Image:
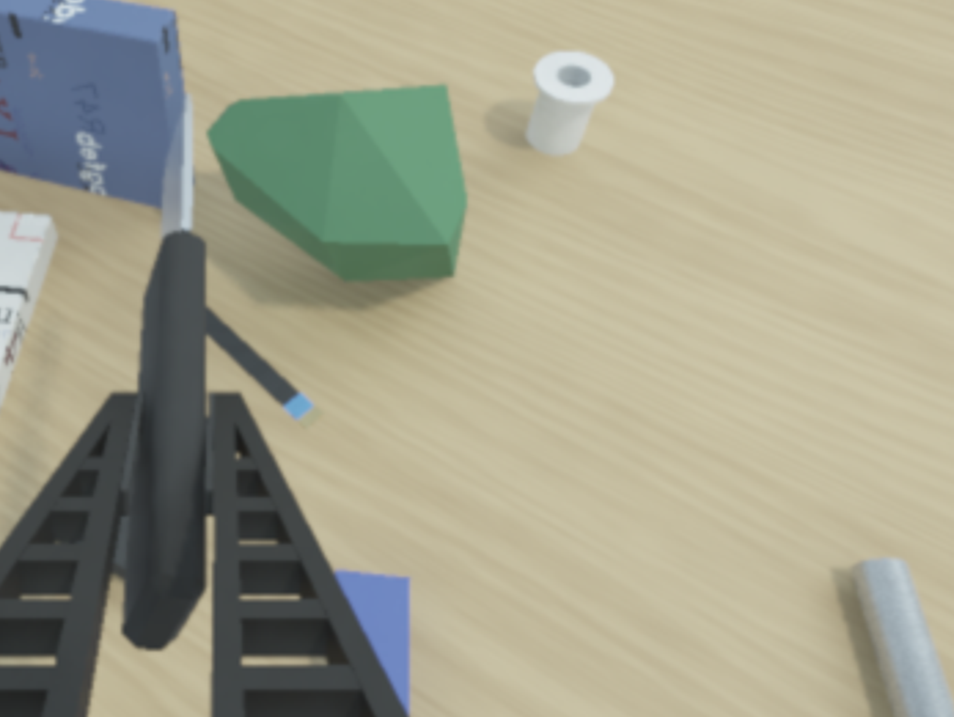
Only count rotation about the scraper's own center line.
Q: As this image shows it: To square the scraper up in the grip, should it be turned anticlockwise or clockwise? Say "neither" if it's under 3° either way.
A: anticlockwise
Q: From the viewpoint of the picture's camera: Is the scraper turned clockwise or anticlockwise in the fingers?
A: clockwise
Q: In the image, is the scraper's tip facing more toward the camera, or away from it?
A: away
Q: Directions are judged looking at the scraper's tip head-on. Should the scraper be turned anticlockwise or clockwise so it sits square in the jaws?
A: clockwise
